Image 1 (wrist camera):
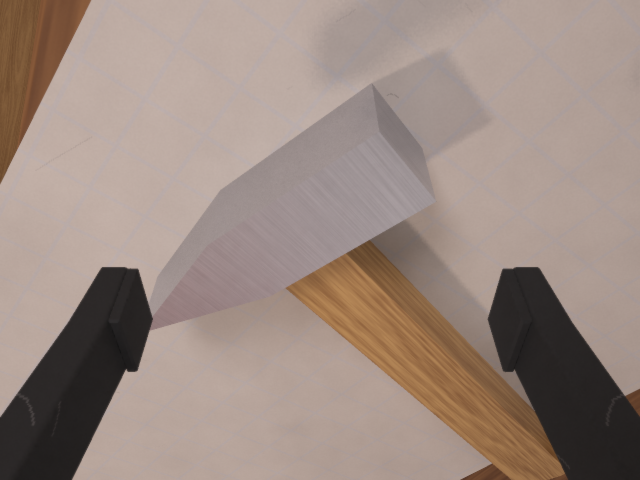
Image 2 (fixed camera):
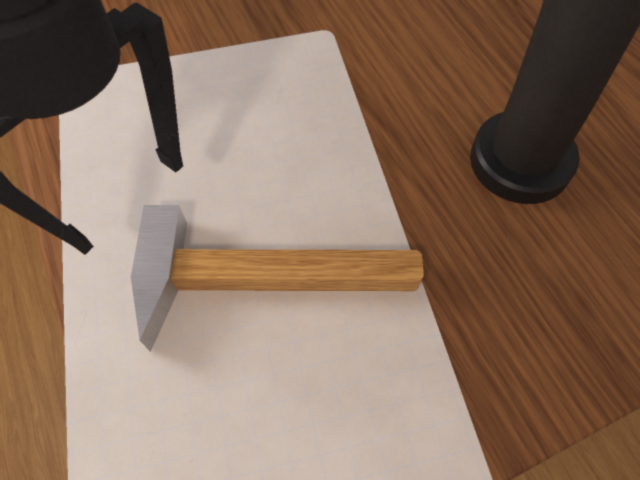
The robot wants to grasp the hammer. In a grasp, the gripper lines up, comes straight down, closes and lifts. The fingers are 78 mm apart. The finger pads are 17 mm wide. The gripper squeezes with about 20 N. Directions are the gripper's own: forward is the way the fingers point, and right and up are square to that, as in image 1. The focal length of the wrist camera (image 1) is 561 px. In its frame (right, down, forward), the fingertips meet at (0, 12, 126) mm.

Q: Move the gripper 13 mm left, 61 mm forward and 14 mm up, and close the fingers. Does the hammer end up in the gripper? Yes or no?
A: No

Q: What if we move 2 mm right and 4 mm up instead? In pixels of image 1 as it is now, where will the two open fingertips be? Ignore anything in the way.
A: (149, 279) and (505, 279)

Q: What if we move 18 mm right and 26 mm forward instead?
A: (238, 222) and (539, 222)
